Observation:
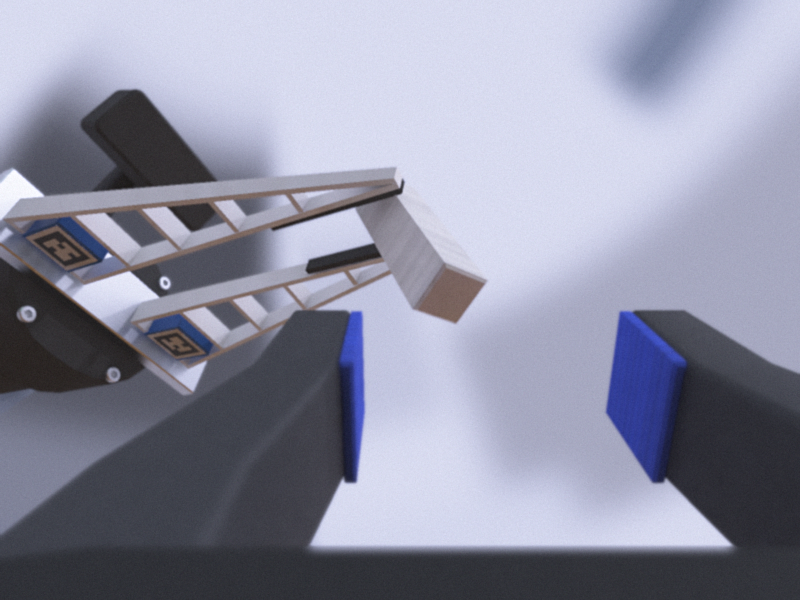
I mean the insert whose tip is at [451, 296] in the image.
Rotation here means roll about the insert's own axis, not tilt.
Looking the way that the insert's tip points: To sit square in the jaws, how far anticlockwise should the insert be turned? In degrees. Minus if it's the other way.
29.8

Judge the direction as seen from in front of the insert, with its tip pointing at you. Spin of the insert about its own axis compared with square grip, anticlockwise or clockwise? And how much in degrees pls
anticlockwise, 29.8°

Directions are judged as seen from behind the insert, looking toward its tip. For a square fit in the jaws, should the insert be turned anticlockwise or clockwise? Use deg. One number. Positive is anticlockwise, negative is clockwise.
29.8

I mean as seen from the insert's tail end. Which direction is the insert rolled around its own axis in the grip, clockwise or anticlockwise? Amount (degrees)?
clockwise, 29.8°
